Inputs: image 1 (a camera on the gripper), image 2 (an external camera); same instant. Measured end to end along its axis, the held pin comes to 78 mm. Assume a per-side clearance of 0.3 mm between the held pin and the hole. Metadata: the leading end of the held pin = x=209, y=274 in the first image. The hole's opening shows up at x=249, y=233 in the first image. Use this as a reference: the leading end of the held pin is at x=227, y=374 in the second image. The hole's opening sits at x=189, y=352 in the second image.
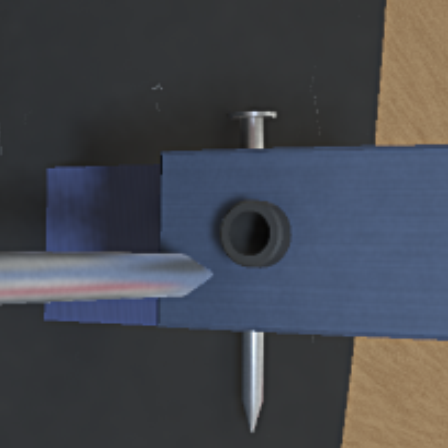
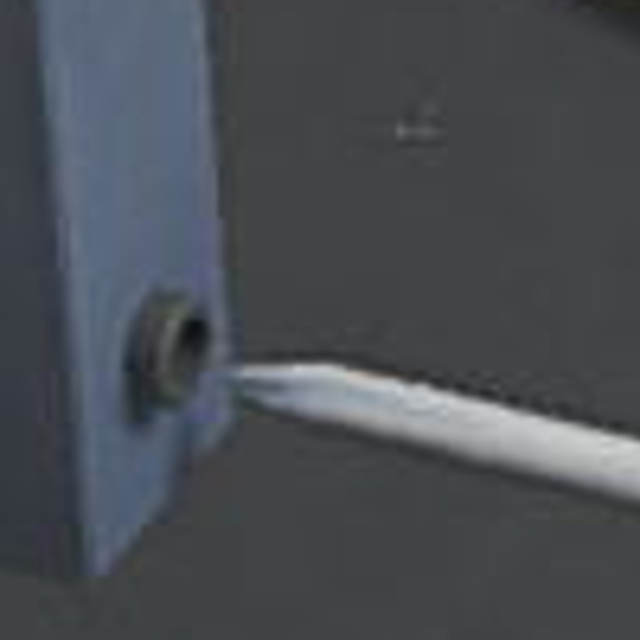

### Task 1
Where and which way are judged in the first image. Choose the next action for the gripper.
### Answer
Swing the held pin's back end 3° nearer to the camera, pivoting on its tip. Shift the held pin 5.6 mm toward the top of the picture and 5.3 mm nearer to the camera. Then guide it straight in.
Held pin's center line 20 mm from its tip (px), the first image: x=126, y=275
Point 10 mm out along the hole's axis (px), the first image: x=215, y=230
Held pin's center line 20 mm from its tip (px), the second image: x=460, y=432
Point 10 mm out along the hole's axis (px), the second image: x=305, y=378
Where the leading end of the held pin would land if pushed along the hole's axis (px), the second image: x=225, y=374
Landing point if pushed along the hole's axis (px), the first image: x=210, y=274

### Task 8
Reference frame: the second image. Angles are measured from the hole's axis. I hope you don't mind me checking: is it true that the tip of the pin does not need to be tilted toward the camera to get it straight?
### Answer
Yes

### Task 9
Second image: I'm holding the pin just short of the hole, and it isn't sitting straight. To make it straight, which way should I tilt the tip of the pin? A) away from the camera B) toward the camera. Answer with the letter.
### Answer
A

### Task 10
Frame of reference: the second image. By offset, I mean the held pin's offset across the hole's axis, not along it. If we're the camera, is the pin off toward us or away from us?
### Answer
away from us

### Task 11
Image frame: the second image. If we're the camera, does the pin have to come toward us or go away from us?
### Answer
toward us
